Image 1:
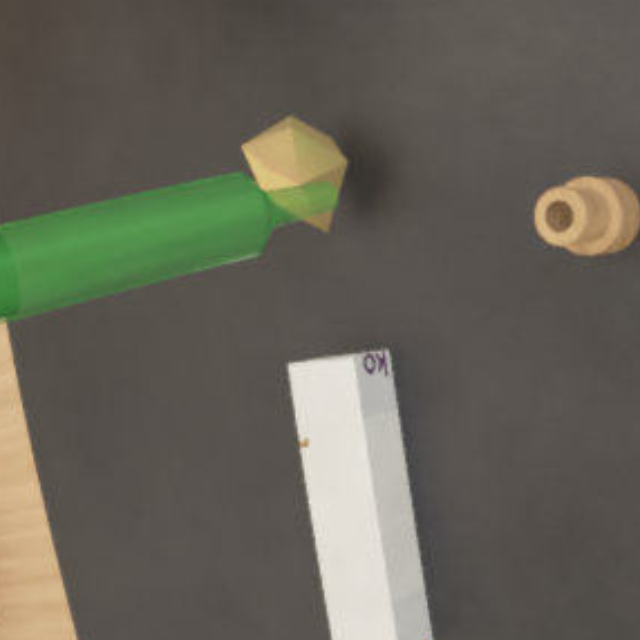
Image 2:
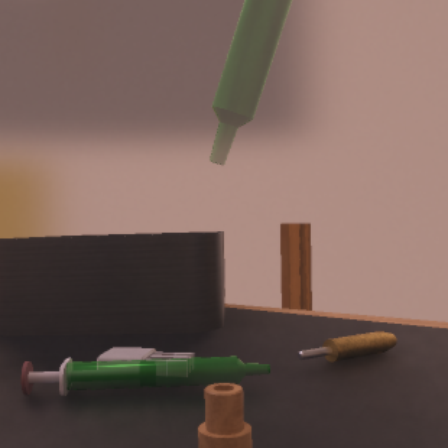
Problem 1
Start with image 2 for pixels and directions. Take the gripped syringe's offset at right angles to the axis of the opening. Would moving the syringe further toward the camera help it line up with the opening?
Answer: No
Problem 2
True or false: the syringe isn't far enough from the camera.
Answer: True
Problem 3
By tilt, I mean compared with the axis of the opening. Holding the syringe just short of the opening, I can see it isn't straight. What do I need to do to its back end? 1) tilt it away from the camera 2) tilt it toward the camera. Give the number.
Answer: 1
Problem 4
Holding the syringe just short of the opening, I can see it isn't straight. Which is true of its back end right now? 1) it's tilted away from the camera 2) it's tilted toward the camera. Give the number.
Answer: 2
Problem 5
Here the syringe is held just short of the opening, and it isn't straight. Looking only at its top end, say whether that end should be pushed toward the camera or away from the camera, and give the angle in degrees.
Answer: Away from the camera, 9°
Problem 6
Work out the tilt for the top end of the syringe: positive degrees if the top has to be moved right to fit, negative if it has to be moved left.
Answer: -19°
